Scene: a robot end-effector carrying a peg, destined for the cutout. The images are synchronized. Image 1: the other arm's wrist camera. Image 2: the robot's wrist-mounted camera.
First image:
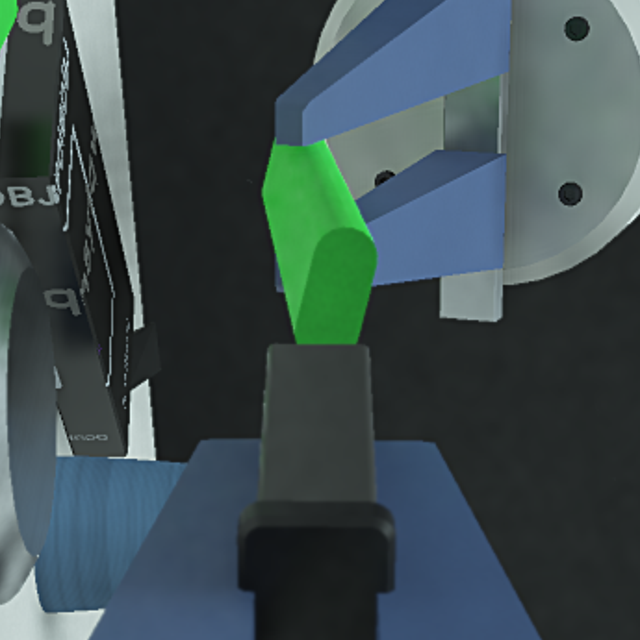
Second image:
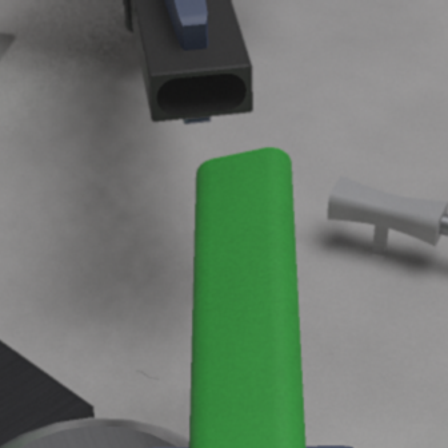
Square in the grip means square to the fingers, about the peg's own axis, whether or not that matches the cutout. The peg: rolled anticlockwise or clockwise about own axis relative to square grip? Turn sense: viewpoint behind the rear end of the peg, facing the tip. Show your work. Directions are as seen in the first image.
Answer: Across its tip, its midline runs from (304, 288) to (367, 302)
Square in the fingers, that would run from (303, 295) to (368, 294)
So it's rolled about 14° anticlockwise
So: anticlockwise

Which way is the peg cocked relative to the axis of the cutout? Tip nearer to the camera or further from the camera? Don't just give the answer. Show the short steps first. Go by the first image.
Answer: Tip at (336, 295)
50 mm back along its center line: (309, 217)
If it were straight, that would be at (334, 168)
The difference has a component of 47.5 px further from the camera
At about 6.45 px/mm, that's 47.5 / 6.45 = 7.4 mm
Its rear end leans asin(7.4 / 50) = 9° that way, so its tip points nearer to the camera
So: nearer

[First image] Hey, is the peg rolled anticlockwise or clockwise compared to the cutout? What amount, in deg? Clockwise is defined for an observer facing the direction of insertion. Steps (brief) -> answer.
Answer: Across its tip, its midline runs from (304, 288) to (367, 302)
Matched to the cutout, that would run from (303, 295) to (368, 294)
So it's rolled about 14° anticlockwise
So: 14° anticlockwise

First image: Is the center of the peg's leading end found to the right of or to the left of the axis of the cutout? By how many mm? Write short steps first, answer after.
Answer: Tip at (336, 295), cutout at (317, 427)
Gap along the axis ≈ 29.8 mm
Pushed straight in, it lands at (337, 397)
Its miss has a component of 19.7 px to the right
Scale that way ≈ 9.25 px/mm
Offset = 19.7 / 9.25 = 2.1 mm
So: 2.1 mm right

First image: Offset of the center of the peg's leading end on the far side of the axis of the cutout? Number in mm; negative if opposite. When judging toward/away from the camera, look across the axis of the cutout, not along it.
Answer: -3.5
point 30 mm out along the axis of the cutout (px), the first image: (318, 321)
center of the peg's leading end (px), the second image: (243, 170)
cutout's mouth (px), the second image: (201, 94)
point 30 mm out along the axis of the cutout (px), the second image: (224, 183)
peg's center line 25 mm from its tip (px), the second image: (244, 266)
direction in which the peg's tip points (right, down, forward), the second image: [-0.01, -0.74, 0.67]
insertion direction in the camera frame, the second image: [-0.15, -0.68, 0.72]
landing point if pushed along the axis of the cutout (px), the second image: (219, 83)

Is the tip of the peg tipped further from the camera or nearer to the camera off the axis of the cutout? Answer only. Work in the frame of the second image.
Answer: nearer

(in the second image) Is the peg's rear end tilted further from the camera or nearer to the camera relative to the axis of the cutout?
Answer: further

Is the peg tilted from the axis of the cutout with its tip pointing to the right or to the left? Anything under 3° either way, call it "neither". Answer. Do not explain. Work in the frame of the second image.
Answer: right

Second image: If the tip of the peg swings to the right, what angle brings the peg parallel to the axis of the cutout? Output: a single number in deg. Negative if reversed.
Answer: -9
